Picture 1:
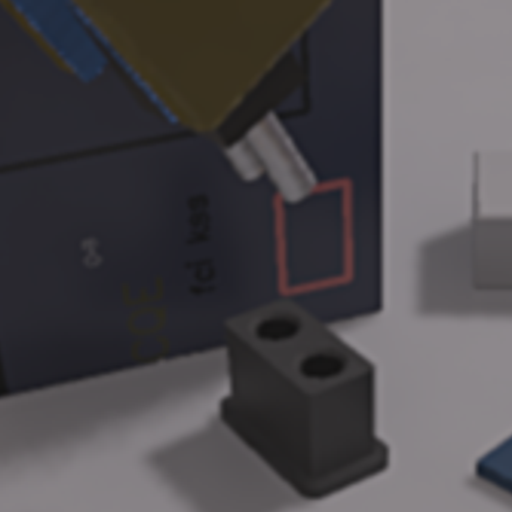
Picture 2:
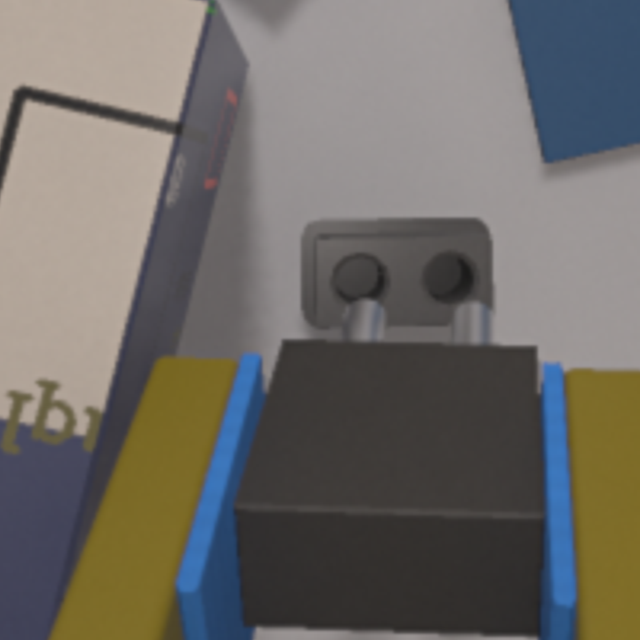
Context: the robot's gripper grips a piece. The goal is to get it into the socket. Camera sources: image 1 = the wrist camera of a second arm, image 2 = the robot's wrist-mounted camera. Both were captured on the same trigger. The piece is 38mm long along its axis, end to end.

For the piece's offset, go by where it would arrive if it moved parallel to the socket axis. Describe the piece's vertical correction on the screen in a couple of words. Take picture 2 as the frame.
Move it up
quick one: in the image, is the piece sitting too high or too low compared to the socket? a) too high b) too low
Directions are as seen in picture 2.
b
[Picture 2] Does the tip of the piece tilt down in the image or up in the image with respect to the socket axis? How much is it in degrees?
26 deg up
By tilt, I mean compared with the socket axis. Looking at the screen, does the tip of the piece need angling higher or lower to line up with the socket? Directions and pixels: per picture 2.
Lower
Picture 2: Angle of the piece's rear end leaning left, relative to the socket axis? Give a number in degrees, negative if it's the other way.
8
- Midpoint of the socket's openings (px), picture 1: (298, 343)
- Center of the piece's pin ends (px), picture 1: (276, 178)
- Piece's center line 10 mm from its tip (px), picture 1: (238, 121)
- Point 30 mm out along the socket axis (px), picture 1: (289, 155)
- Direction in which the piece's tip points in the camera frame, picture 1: [0.50, 0.61, 0.61]
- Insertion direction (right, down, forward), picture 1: [0.06, 0.78, 0.62]
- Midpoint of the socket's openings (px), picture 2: (405, 281)
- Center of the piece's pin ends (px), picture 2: (419, 318)
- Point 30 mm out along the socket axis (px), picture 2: (428, 305)
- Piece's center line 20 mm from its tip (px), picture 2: (406, 432)
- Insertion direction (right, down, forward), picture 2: [-0.12, 0.06, 0.99]
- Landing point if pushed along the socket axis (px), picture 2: (400, 295)
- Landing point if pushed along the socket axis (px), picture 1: (285, 345)
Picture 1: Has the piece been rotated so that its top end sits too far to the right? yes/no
no
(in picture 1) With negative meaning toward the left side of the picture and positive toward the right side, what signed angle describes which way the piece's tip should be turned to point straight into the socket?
-27°
